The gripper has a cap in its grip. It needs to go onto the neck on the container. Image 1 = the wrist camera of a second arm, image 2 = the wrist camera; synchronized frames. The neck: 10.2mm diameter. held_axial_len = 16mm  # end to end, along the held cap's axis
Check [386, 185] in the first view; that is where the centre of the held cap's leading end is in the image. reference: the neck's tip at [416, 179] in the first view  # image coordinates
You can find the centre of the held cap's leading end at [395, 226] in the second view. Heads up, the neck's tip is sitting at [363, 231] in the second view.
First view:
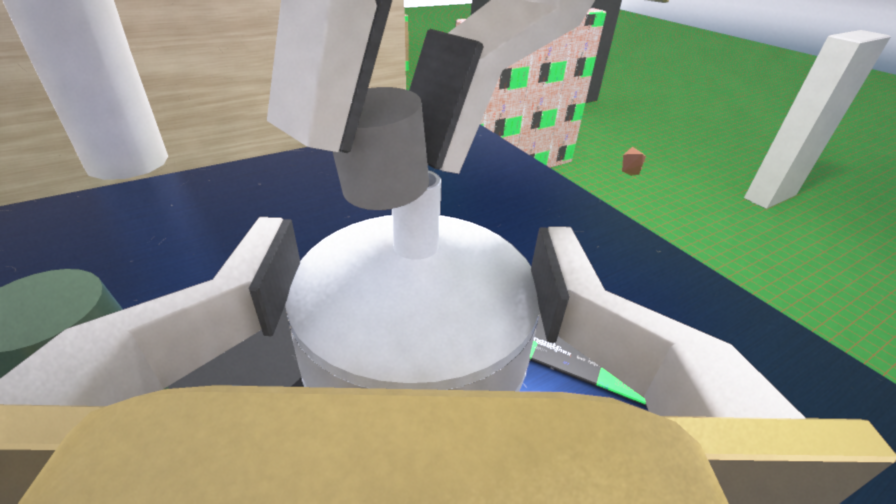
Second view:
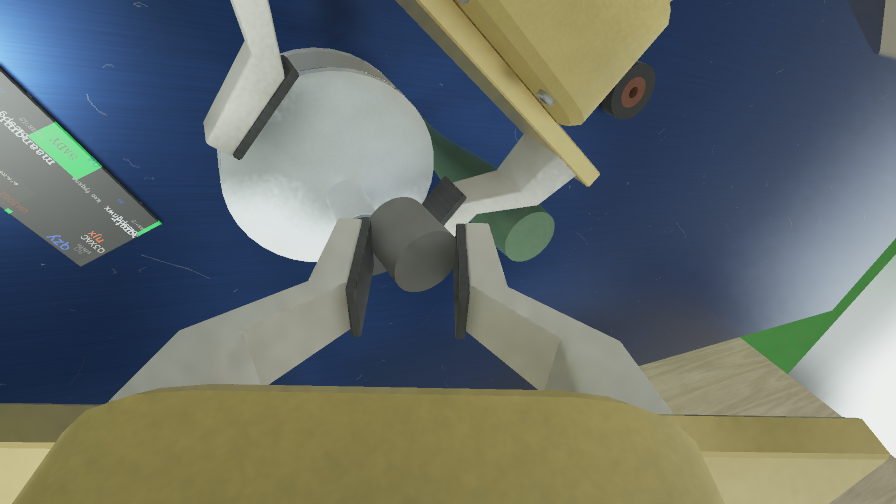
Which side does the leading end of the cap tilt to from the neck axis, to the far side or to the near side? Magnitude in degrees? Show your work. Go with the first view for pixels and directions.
Leading end at [386, 185]
10 mm back along its center line: [377, 137]
If it were straight, that would be at [384, 135]
The difference has a component of 1.9 px to the near side
At about 2.11 px/mm, that's 1.9 / 2.11 = 0.9 mm
Its tail end leans asin(0.9 / 10) = 5° that way, so its leading end points to the far side
Answer: 5 deg to the far side
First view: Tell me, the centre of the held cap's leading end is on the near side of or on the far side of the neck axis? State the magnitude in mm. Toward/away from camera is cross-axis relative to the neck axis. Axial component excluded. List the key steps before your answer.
The first view: leading end at [386, 185], neck at [416, 179]
The second view: leading end at [395, 226], neck at [363, 231]
Let g be the gap along the axis, d the offset away from the first view's camera, and s the offset to the right in the first view
s ≈ -5.9 mm
In the first view it looks -1.3 mm out along the axis: 0.89 g + 0.45 d + 0.02 s = -1.3
In the second view it looks 7.7 mm across the axis (right is positive): -0.82 d - 0.58 s = 7.7
Solving: g = 1.3 mm, d = -5.2 mm
Answer: 5.2 mm to the near side
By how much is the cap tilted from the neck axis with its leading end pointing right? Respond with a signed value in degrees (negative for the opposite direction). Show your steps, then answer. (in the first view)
Leading end at [386, 185]
10 mm back along its center line: [377, 137]
If it were straight, that would be at [384, 135]
The difference has a component of 6.1 px left
At about 5.67 px/mm, that's 6.1 / 5.67 = 1.1 mm
Its tail end leans asin(1.1 / 10) = 6° that way, so its leading end points right
Answer: 6
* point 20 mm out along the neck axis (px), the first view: [416, 77]
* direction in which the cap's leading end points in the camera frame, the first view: [0.06, 0.75, 0.66]
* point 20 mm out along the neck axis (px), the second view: [388, 284]
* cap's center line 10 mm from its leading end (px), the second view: [415, 248]
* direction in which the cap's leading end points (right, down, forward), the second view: [-0.53, -0.55, 0.65]
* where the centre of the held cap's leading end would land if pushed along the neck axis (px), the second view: [393, 223]
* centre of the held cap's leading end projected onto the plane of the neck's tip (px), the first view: [386, 191]
